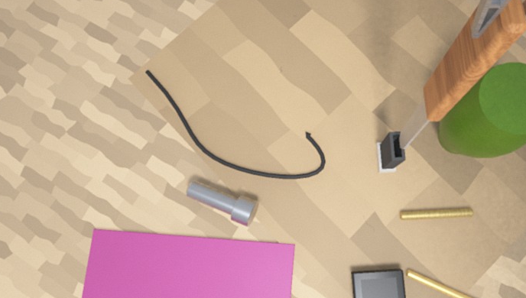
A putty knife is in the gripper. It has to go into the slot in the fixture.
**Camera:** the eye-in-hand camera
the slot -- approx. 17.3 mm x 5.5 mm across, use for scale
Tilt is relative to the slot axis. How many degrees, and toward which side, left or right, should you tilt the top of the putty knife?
2 degrees, left
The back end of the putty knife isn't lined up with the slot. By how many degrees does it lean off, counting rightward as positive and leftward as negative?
+2°
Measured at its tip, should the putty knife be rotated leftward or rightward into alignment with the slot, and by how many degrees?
Rightward, 2°
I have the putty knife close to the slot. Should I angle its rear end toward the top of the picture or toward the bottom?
Bottom
